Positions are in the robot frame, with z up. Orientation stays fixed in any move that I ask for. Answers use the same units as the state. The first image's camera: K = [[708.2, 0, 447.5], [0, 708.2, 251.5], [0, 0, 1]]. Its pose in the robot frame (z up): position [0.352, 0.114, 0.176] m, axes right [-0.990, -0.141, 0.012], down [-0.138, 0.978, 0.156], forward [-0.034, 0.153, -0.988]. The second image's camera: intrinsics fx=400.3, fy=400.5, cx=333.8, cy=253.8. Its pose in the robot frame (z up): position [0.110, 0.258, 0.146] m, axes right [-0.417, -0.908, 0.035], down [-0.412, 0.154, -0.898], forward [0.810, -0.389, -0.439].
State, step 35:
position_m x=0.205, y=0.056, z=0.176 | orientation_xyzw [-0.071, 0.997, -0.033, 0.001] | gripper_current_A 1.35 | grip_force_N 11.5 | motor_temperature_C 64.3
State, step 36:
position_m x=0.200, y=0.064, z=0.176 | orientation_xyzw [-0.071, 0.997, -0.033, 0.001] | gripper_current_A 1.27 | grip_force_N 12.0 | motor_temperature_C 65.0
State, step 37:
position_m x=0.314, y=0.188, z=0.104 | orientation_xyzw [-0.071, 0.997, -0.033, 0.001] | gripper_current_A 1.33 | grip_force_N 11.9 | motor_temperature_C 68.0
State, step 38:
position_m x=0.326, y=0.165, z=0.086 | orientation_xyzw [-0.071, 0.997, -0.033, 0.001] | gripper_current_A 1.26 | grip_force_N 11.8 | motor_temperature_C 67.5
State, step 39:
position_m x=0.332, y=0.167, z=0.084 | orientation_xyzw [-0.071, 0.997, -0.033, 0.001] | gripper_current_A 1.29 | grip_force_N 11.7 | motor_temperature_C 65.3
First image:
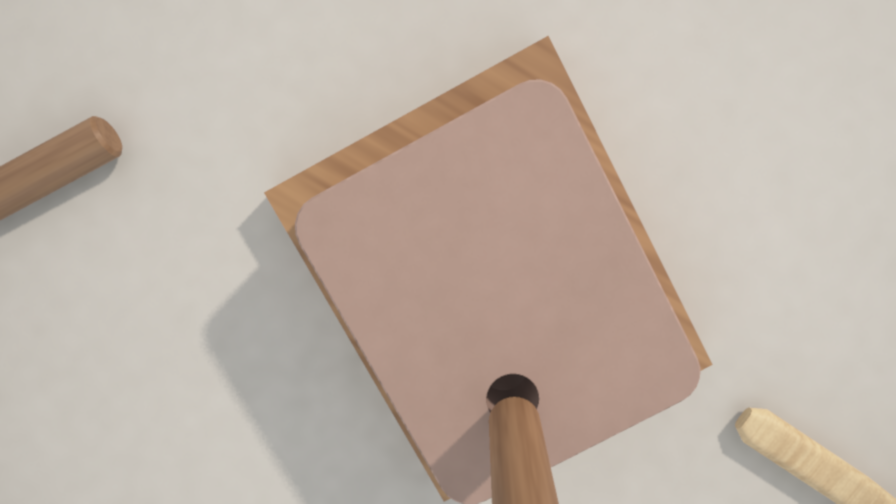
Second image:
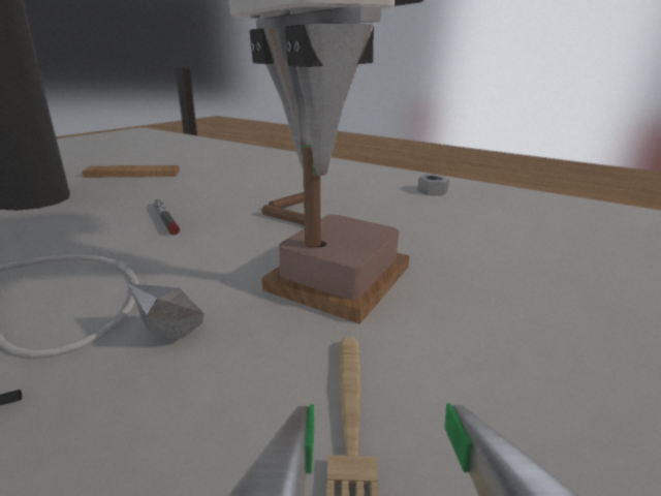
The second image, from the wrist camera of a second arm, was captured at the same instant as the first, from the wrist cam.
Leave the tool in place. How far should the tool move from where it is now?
x=0.000, y=0.000, z=0.000
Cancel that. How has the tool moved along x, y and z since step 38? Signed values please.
x=0.006, y=0.002, z=-0.002
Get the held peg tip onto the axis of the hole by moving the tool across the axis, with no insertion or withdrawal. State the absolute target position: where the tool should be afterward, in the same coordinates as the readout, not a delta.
x=0.333, y=0.163, z=0.084
